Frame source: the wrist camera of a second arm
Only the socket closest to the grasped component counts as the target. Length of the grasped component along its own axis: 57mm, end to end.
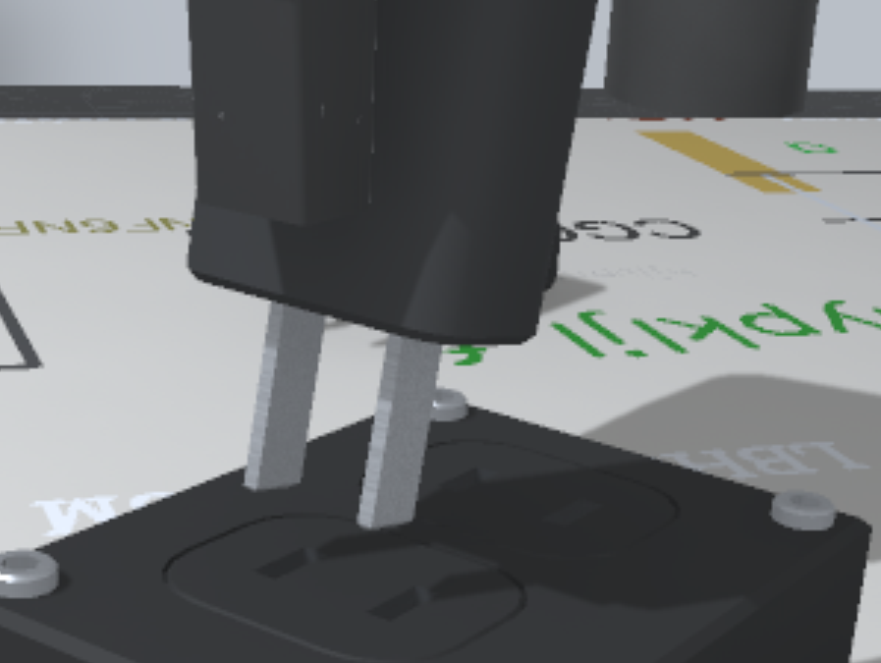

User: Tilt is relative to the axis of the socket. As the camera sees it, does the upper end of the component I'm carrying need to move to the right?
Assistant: No
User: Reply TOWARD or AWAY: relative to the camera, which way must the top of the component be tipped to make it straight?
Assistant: TOWARD
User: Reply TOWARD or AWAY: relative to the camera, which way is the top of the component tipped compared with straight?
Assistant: AWAY
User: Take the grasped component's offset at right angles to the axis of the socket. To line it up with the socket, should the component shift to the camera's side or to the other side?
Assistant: the camera's side
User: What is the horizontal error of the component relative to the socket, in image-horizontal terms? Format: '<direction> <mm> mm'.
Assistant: left 1.9 mm
